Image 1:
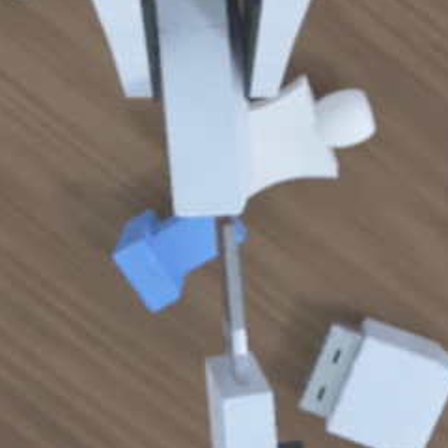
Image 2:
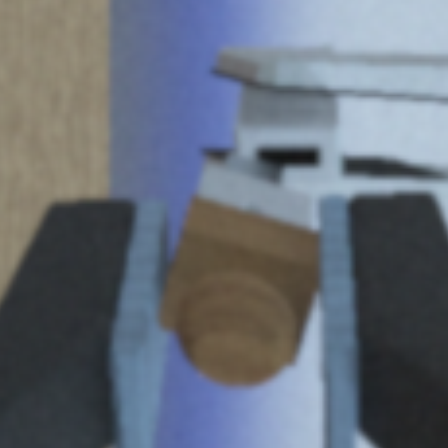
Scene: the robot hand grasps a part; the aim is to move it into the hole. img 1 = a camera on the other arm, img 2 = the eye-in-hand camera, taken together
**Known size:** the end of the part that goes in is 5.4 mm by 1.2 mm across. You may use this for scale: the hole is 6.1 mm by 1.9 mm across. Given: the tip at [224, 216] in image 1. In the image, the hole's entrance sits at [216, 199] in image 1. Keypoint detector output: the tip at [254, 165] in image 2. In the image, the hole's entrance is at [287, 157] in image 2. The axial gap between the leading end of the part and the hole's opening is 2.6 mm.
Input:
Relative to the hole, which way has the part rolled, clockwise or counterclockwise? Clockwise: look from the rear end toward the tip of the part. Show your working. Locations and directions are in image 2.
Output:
Across its tip, its midline runs from [227, 157] to [282, 173]
Matched to the hole, that would run from [226, 165] to [283, 164]
So it's rolled about 18° clockwise
So: Clockwise
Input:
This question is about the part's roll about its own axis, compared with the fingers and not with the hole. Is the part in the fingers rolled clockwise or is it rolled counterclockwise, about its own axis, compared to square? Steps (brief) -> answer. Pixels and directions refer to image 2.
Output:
Across its tip, its midline runs from [227, 157] to [282, 173]
Square in the fingers, that would run from [226, 165] to [283, 164]
So it's rolled about 18° clockwise
So: Clockwise
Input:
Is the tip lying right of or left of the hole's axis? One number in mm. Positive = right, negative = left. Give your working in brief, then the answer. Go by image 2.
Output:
Tip at [254, 165], hole at [287, 157]
Gap along the axis ≈ 2.6 mm
Pushed straight in, it lands at [255, 159]
Its miss has a component of 32.4 px left
Scale that way ≈ 10.45 px/mm
Offset = 32.4 / 10.45 = 3.1 mm
So: -3.1
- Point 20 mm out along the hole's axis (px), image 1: [233, 406]
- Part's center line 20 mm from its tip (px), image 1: [240, 417]
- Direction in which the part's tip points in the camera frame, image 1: [-0.08, -0.99, -0.12]
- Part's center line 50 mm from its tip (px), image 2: [236, 322]
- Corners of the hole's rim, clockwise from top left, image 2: [255, 148], [319, 146], [319, 166], [256, 167]
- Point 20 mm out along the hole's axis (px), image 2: [286, 206]
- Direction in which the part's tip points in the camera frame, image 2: [-0.05, -0.17, 0.98]
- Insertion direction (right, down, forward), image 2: [-0.05, -0.17, 0.98]
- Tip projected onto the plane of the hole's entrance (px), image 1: [222, 190]
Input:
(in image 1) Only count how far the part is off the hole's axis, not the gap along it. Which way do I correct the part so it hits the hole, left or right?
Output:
left
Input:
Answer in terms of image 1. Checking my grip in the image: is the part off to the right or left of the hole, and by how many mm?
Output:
Right, 0.6 mm
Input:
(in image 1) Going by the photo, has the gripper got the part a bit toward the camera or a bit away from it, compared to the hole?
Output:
A bit away from the camera, 3.0 mm.
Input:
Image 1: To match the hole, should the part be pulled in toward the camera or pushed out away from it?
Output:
Pulled in
